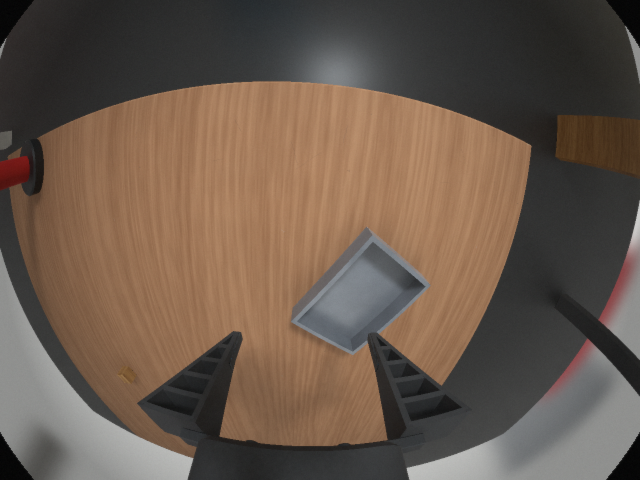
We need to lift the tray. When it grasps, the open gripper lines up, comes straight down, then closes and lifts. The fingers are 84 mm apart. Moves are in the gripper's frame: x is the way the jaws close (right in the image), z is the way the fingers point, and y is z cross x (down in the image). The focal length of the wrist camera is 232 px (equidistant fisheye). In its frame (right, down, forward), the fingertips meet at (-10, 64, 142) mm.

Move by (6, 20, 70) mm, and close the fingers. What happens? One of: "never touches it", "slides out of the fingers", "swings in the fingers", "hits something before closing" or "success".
success

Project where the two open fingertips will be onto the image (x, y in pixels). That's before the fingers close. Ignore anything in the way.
(269, 300) and (357, 300)

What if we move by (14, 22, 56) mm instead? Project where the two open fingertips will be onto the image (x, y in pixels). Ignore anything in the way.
(276, 311) and (368, 310)

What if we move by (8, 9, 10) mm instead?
(258, 334) and (374, 334)

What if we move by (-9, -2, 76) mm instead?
(252, 277) and (342, 278)
